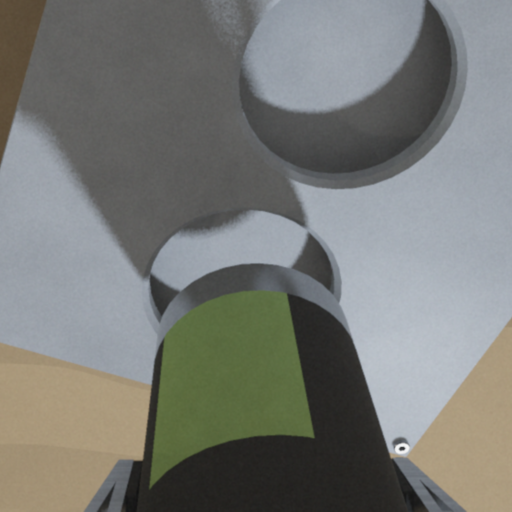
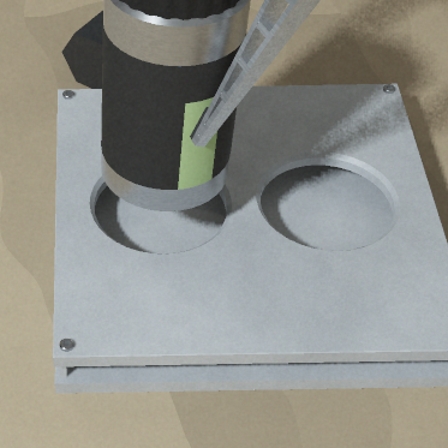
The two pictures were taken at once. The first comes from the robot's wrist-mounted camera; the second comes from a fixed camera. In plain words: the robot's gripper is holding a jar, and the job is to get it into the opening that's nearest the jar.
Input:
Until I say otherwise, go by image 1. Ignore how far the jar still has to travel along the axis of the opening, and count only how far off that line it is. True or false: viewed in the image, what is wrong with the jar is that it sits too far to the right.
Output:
True

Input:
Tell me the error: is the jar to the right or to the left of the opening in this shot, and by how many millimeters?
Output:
To the right, 2.0 millimeters
